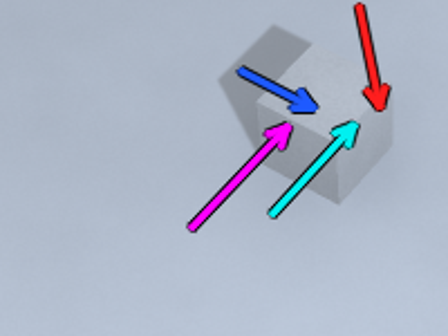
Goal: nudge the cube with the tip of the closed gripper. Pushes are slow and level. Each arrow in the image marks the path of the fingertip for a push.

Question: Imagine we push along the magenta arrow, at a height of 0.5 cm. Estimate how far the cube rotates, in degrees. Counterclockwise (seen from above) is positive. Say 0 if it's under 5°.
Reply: -27
